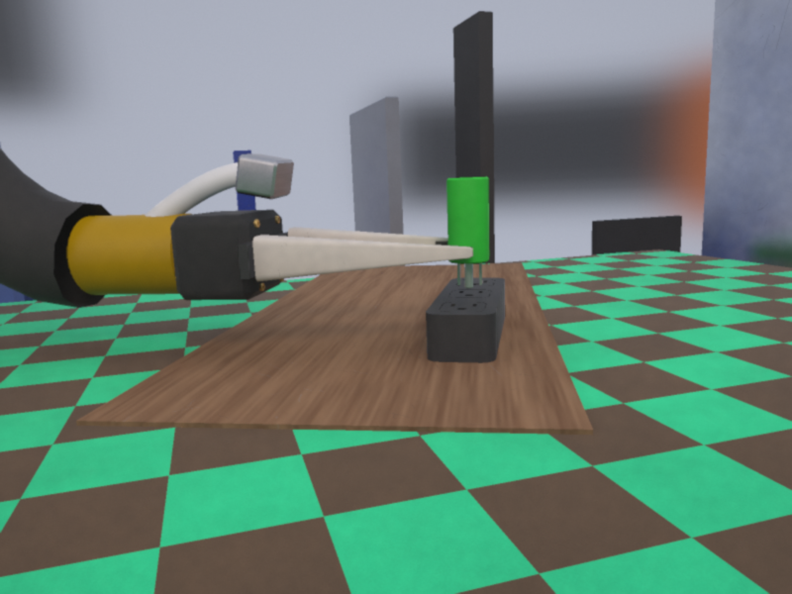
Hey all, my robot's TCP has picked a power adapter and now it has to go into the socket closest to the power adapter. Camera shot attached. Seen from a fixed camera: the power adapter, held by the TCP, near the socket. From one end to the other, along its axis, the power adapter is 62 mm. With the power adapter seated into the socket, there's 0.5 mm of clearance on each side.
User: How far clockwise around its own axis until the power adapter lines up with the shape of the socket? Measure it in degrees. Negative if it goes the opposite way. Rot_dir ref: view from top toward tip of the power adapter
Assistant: 2.7

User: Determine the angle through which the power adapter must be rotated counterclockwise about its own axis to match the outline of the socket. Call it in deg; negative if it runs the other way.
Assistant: -2.7

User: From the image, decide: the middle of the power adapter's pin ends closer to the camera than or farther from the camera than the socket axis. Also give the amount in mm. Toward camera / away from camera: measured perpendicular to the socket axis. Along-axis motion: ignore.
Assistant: Unclear from this view: somewhere between 6.0 mm closer and 7.0 mm farther. I'd look again from closer, or from another side.

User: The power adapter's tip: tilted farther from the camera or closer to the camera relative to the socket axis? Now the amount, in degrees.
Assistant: 0.0°

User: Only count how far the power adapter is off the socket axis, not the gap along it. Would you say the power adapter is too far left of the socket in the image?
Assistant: No

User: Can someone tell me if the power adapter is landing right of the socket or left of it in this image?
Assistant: It's landing right of it.
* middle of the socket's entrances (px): [462, 306]
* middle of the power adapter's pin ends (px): [469, 286]
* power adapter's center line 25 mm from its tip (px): [468, 243]
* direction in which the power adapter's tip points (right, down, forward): [0.04, 0.98, 0.19]
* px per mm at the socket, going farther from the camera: 0.3

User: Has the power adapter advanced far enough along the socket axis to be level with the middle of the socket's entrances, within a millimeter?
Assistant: no
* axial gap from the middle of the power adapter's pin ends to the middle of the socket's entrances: 12.2 mm
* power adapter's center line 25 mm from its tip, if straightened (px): [468, 243]
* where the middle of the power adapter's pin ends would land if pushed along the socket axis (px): [470, 306]
